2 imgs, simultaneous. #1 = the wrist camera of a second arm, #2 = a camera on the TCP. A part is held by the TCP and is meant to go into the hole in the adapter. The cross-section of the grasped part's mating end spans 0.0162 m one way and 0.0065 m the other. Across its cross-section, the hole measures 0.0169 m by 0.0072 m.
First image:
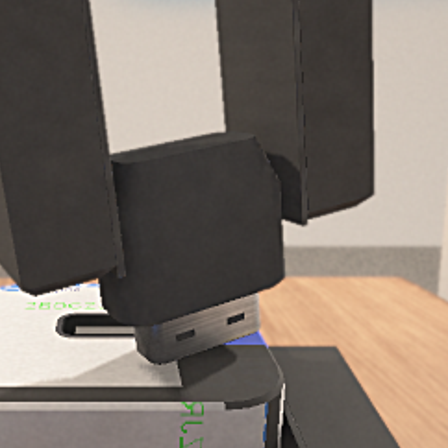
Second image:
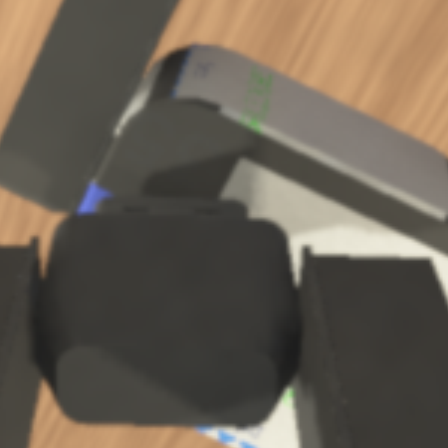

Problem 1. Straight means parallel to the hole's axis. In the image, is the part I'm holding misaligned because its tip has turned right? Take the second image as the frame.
No
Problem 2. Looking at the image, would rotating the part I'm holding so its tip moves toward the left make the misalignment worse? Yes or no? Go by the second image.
Yes
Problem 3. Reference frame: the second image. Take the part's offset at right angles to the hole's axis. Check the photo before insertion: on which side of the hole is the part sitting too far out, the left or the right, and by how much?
The left, 8 mm
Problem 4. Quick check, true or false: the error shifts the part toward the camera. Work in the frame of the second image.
True
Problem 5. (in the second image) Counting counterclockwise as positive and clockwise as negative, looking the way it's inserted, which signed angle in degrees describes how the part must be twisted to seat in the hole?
-23°
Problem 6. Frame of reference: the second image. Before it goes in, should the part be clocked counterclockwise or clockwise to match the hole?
clockwise
